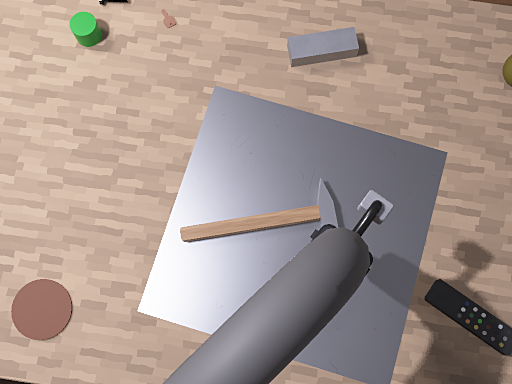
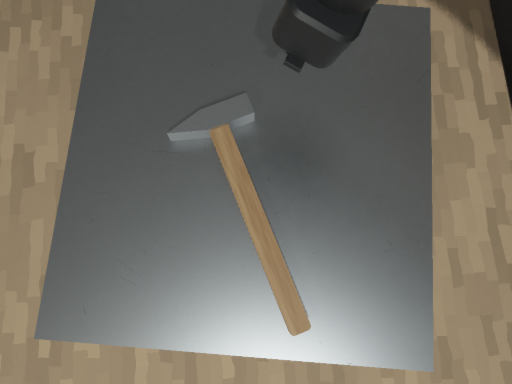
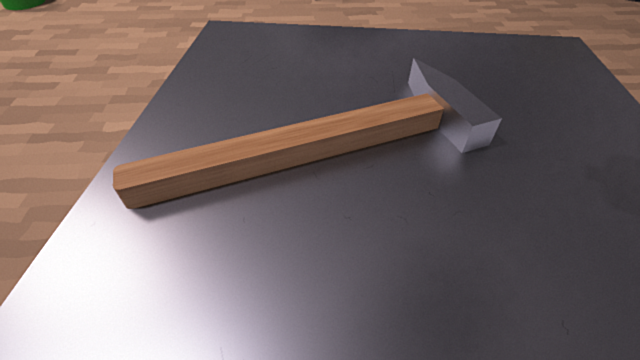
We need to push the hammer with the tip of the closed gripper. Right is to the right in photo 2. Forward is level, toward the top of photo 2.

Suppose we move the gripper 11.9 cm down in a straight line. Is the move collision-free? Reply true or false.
true
